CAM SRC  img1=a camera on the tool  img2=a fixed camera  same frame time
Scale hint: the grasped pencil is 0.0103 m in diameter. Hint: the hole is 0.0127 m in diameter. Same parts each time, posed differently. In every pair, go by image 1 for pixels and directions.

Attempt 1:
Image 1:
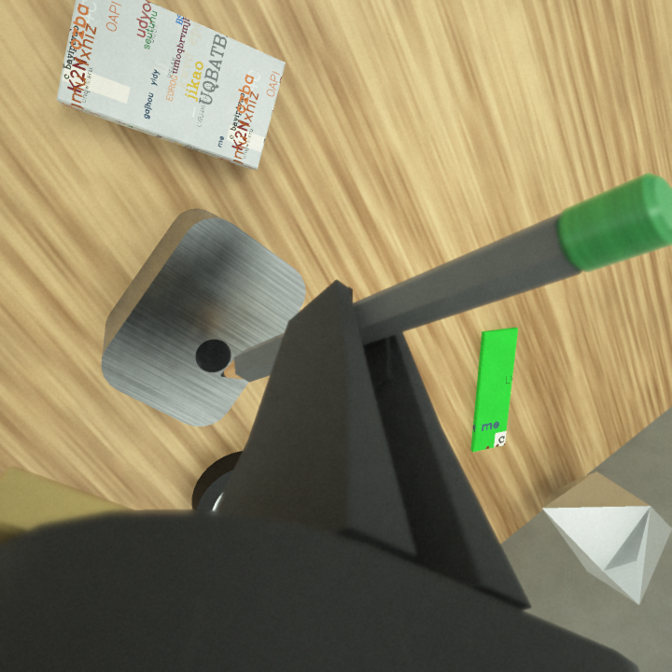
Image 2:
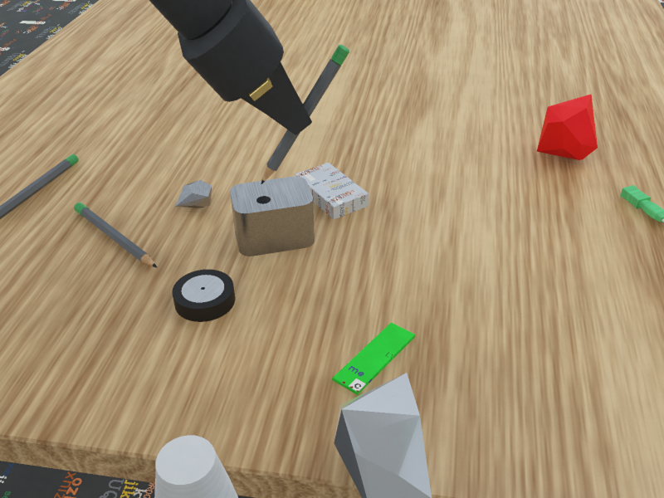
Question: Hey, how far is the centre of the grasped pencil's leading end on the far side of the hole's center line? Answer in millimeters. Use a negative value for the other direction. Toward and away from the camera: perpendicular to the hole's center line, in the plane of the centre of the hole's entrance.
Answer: 1.1
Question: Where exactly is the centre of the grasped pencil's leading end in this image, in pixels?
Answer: (222, 375)

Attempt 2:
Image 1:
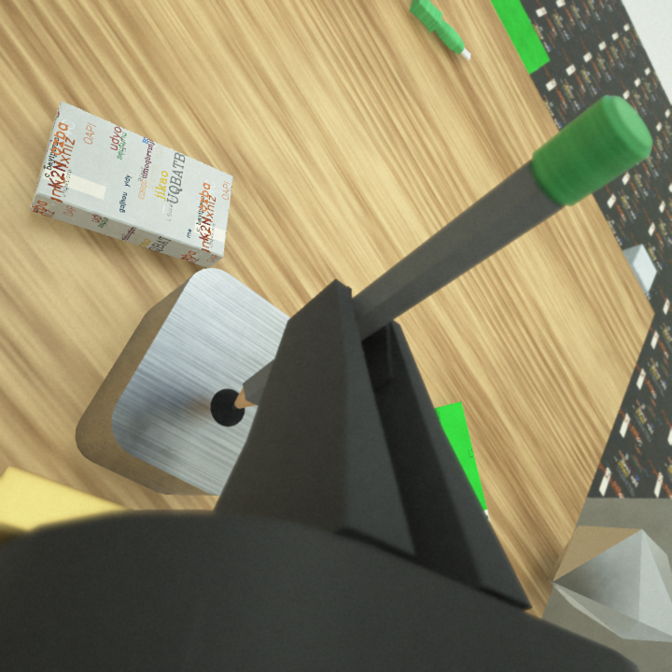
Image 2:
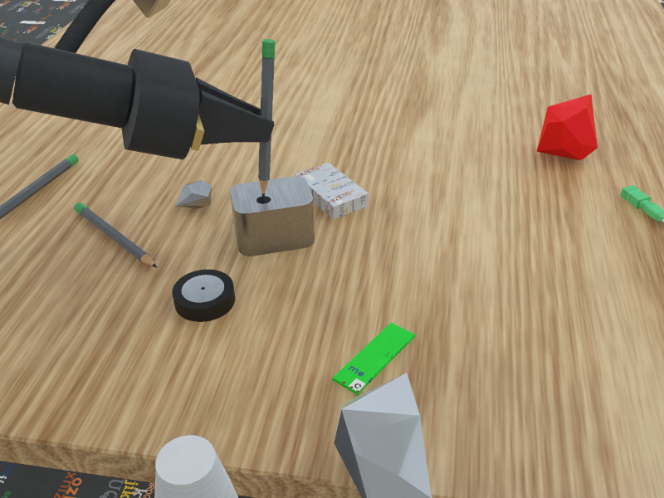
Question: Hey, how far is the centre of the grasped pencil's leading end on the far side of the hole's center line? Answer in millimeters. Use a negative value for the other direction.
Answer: 0.4
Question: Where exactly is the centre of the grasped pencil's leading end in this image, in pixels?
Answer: (233, 407)

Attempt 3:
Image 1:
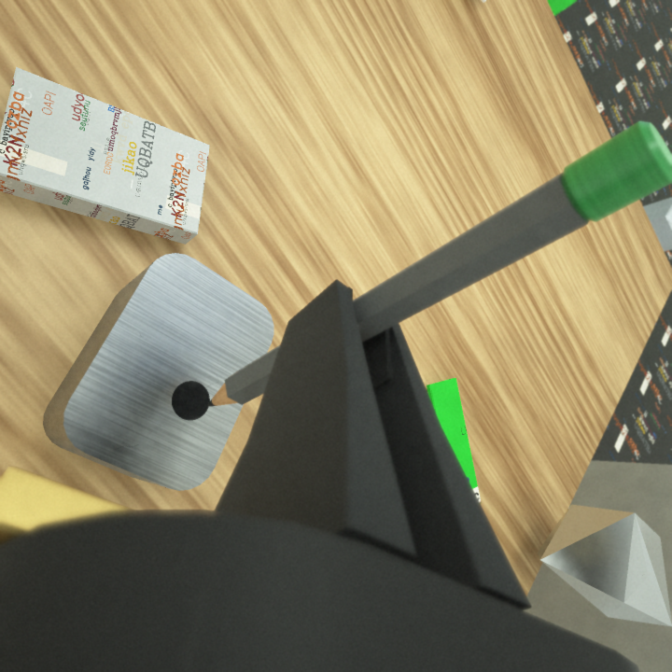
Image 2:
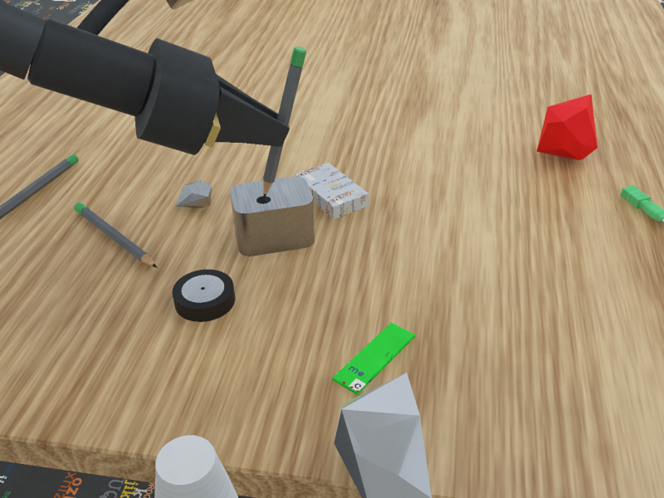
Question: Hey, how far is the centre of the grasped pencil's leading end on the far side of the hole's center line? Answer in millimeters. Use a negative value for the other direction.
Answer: 4.0
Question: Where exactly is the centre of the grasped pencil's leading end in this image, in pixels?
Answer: (209, 405)

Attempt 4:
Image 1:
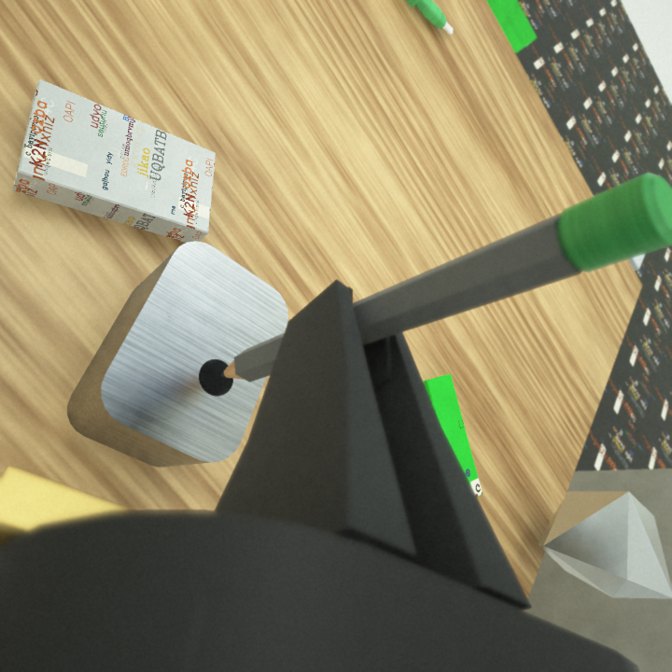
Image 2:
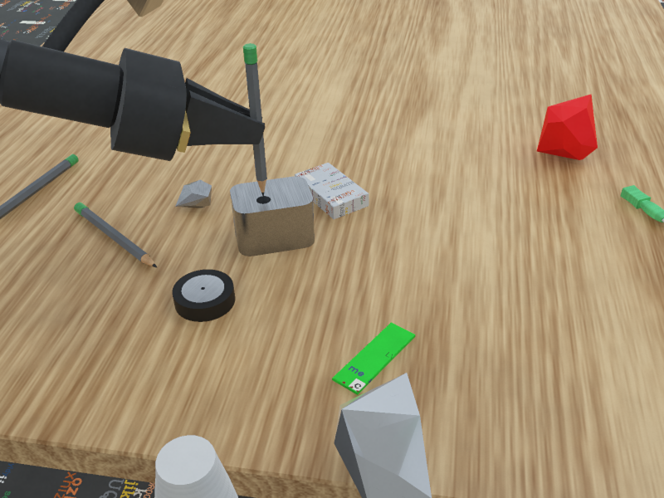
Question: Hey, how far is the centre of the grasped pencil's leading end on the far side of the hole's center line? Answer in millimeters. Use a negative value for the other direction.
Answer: 0.0
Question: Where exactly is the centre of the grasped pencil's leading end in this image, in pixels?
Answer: (222, 375)
